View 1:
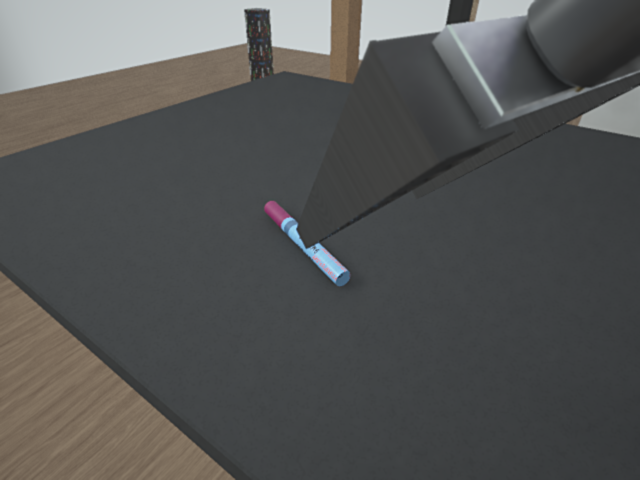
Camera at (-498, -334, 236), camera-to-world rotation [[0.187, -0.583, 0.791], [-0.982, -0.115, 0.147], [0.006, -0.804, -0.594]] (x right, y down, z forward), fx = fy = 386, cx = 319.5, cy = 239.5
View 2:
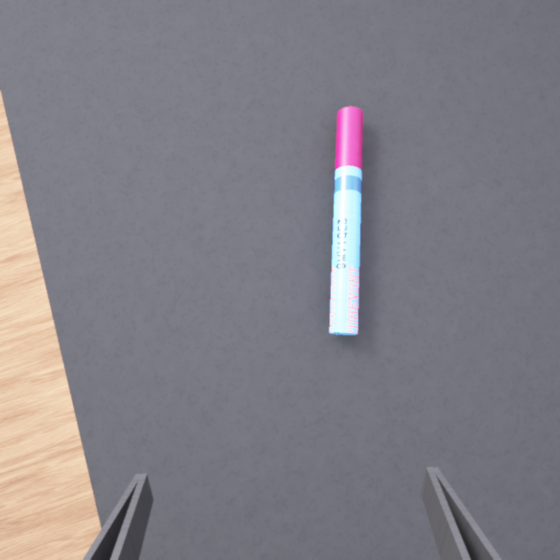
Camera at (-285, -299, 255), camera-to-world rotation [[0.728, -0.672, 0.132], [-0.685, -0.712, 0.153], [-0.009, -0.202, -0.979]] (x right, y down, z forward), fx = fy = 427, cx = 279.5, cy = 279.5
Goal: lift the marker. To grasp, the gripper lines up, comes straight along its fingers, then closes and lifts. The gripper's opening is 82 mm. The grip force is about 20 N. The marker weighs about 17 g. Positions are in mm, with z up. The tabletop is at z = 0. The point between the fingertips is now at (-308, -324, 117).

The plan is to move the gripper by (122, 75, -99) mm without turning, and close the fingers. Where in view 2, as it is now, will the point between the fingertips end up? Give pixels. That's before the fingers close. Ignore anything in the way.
(348, 188)

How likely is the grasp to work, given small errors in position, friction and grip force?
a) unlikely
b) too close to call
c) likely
b

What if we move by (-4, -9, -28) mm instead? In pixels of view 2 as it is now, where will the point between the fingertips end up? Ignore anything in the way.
(295, 492)

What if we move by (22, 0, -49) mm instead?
(324, 414)
